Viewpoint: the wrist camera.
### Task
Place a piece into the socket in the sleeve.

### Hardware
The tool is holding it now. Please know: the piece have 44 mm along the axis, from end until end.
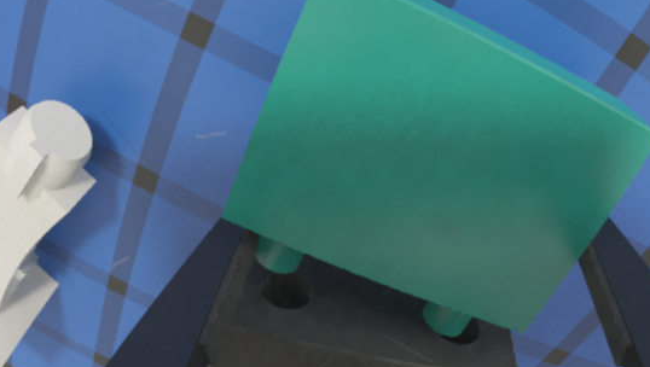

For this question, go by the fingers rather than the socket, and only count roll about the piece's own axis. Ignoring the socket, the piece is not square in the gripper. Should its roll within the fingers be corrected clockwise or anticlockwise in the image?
Clockwise
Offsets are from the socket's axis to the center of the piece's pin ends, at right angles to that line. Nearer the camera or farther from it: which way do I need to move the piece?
Farther from it.
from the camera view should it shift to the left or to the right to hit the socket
to the right
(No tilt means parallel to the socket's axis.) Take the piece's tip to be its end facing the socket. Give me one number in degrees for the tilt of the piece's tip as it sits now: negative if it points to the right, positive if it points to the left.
+10°
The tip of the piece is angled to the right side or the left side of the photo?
It is angled to the left side.
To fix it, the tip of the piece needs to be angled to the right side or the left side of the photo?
It needs to be angled to the right side.
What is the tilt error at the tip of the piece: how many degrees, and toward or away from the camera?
5° toward the camera
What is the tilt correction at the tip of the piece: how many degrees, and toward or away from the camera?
5° away from the camera
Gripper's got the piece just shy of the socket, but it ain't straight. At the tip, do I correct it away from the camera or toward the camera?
Away
